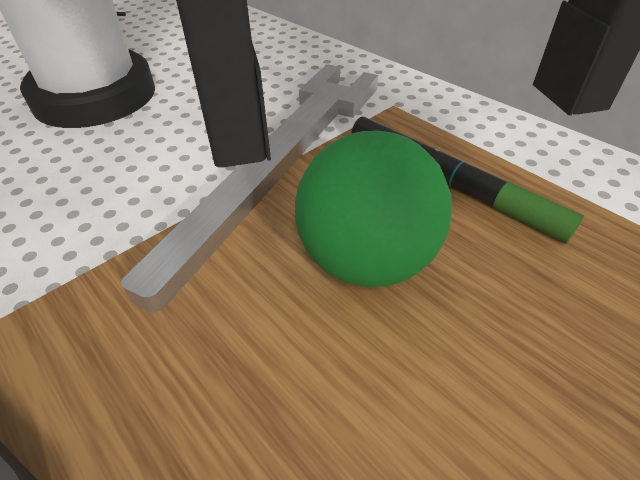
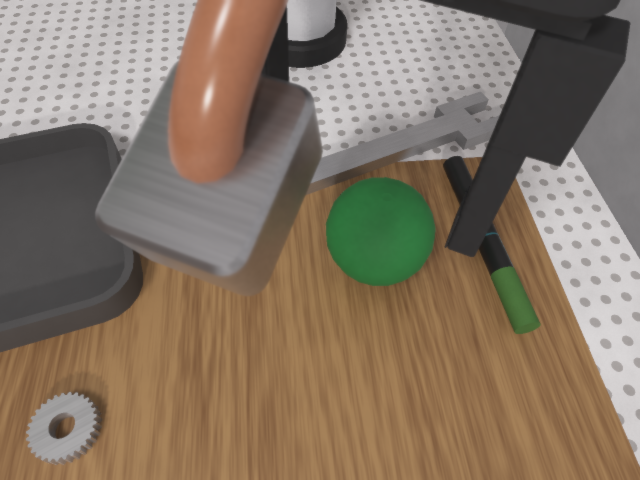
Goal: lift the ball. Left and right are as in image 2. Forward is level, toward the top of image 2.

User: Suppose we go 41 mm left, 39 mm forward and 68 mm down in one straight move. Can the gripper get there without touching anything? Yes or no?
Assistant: No
